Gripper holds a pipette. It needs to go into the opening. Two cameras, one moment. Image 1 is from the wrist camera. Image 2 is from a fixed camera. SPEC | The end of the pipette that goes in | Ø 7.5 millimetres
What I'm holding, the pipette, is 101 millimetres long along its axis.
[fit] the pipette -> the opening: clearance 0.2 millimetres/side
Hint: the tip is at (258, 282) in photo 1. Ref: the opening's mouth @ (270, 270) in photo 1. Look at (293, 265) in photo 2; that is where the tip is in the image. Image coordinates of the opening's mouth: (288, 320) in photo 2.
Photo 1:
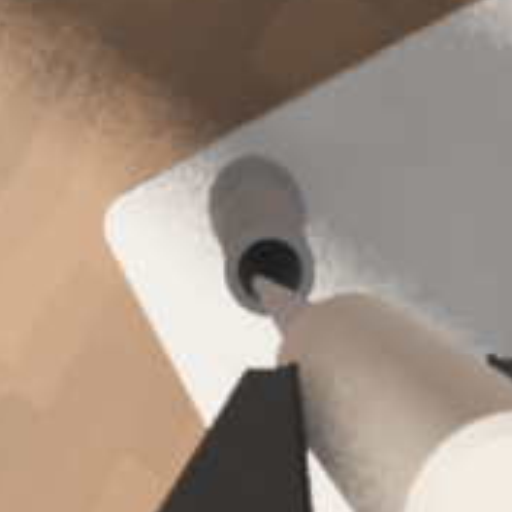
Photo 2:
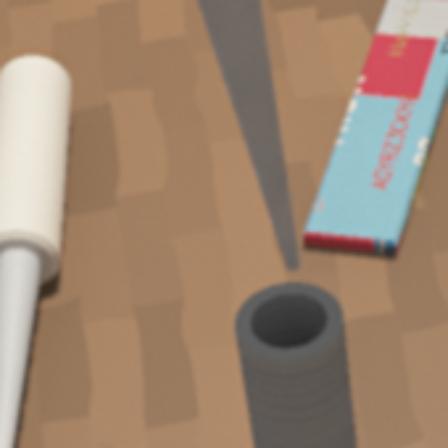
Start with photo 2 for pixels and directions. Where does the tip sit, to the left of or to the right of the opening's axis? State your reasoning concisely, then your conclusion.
Tip at (293, 265), opening at (288, 320)
Gap along the axis ≈ 6.6 mm
Pushed straight in, it lands at (299, 311)
Its miss has a component of 11.2 px right
Scale that way ≈ 9.79 px/mm
Offset = 11.2 / 9.79 = 1.1 mm
Answer: right

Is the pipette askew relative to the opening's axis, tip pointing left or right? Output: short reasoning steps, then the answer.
Tip at (293, 265)
30 mm back along its center line: (240, 47)
If it were straight, that would be at (262, 23)
The difference has a component of 24.2 px left
At about 11.25 px/mm, that's 24.2 / 11.25 = 2.2 mm
Its tail end leans asin(2.2 / 30) = 4° that way, so its tip points right
Answer: right

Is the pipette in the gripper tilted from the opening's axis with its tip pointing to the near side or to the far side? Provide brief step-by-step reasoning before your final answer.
If it were straight, the pipette would be seen about 46° from end-on
It's seen about 41° from end-on
Its tail end leans 46 - 41 = 5° to the near side, so its tip points to the far side
Answer: far side

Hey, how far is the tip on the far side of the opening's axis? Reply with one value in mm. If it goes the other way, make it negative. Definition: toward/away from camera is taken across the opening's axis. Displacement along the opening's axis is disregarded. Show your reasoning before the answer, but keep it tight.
Tip at (293, 265), opening at (288, 320)
Gap along the axis ≈ 6.6 mm
Pushed straight in, it lands at (299, 311)
Its miss has a component of 7.6 px to the far side
Scale that way ≈ 6.93 px/mm
Offset = 7.6 / 6.93 = 1.1 mm
Answer: +1.1

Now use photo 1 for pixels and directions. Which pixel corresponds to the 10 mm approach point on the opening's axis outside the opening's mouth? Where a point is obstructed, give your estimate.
(273, 285)

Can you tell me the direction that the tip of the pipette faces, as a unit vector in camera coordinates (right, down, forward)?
[-0.08, 0.03, 1.00]

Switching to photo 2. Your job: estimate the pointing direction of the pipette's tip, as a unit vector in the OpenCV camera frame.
[0.15, 0.61, 0.78]

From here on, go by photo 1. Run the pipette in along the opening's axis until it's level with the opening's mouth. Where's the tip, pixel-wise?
(257, 273)

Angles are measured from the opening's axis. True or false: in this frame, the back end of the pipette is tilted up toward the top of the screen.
True

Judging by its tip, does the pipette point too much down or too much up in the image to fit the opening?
down
